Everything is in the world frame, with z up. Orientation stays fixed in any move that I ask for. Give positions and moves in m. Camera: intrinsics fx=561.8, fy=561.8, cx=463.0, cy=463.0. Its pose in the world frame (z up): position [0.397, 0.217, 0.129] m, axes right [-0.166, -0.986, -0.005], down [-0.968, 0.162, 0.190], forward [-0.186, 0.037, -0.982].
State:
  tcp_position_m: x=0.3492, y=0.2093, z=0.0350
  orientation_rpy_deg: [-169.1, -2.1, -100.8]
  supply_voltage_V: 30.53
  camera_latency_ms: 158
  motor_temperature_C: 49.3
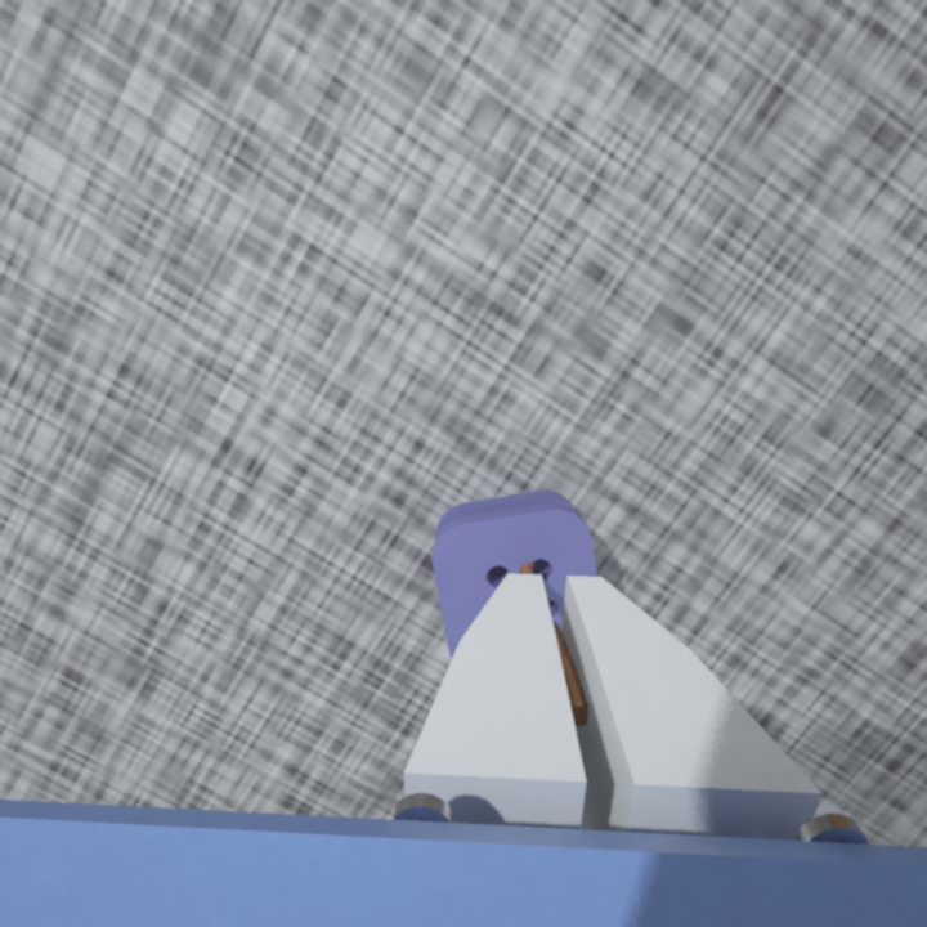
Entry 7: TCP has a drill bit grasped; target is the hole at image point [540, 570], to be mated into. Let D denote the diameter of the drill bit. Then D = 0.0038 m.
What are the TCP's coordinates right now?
x=0.3492, y=0.2093, z=0.0350
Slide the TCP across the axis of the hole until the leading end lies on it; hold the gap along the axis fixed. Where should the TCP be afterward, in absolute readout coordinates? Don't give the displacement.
x=0.3465, y=0.2061, z=0.0350
